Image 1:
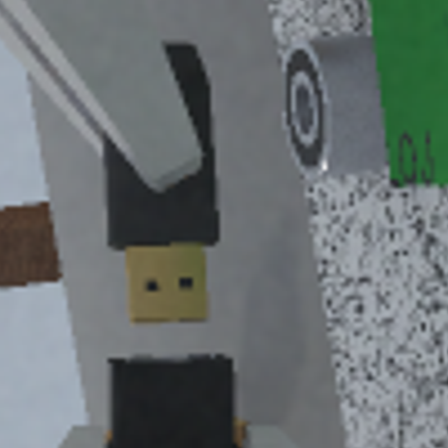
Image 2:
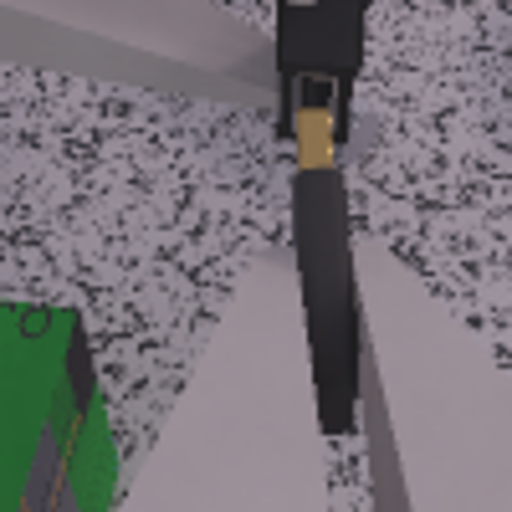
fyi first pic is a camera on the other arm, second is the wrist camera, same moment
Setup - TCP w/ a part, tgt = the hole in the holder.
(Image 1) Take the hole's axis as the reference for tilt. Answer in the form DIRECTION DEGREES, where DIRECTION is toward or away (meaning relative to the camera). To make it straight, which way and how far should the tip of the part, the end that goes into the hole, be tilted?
away 7.1
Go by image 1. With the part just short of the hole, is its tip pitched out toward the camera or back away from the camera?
Out toward the camera
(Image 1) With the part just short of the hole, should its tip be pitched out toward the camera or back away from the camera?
Back away from the camera
